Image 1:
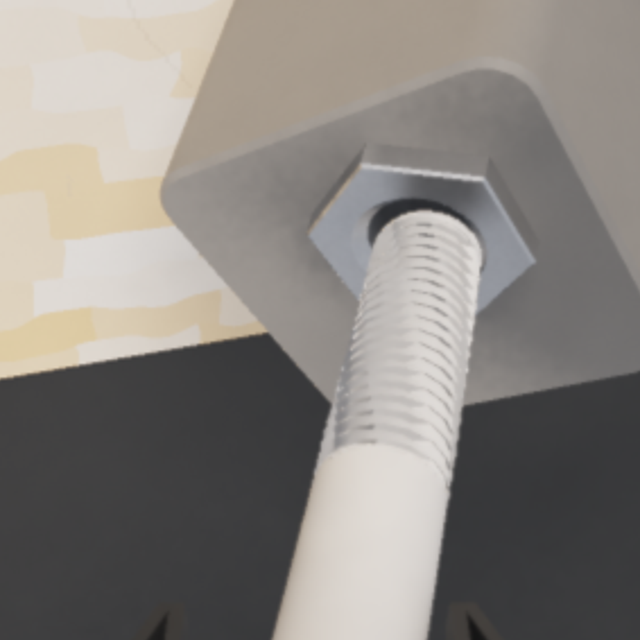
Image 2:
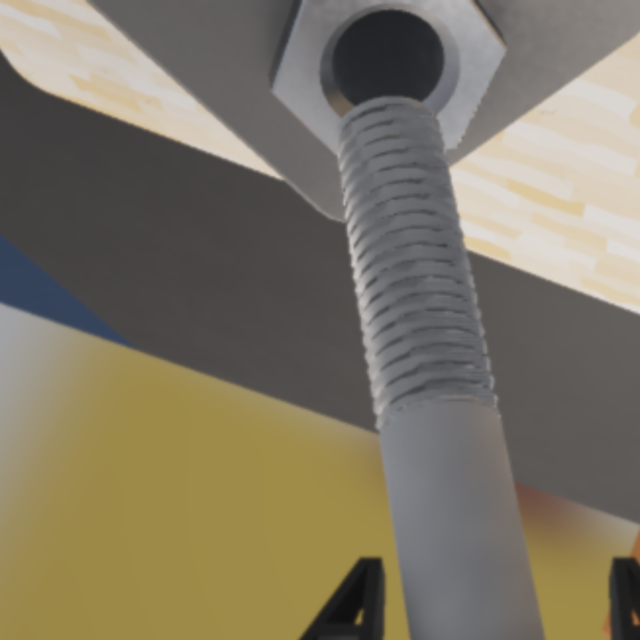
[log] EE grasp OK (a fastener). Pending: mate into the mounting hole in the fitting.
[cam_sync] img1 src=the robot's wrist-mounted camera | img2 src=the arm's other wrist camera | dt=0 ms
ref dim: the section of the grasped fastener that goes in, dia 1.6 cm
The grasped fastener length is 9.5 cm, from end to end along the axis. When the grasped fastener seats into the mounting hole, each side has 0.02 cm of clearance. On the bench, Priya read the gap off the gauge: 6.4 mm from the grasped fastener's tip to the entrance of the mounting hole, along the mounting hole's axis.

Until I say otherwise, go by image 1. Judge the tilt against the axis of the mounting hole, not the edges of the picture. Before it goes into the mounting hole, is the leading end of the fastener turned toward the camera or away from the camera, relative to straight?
away
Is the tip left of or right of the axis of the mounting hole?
Right
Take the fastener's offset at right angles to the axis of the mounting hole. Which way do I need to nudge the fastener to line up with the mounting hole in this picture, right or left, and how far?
Left, 1.5 mm
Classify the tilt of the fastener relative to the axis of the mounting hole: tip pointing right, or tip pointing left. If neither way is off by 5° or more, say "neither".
neither
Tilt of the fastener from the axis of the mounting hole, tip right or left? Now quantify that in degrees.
Left, 1°
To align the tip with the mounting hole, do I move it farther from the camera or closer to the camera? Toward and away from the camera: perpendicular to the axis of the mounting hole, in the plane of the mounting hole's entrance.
Farther
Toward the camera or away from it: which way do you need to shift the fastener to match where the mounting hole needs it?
Away
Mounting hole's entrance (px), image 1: [418, 249]
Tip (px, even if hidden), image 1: [427, 257]
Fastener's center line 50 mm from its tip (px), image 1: [376, 507]
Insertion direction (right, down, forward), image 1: [0.23, -0.85, 0.48]
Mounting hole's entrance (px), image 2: [390, 72]
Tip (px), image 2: [387, 134]
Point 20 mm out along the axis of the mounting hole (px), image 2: [414, 157]
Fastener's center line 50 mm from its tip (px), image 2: [442, 442]
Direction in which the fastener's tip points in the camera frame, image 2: [-0.17, -0.91, 0.38]
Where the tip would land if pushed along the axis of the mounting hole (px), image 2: [380, 108]
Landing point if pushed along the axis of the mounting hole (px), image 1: [434, 224]
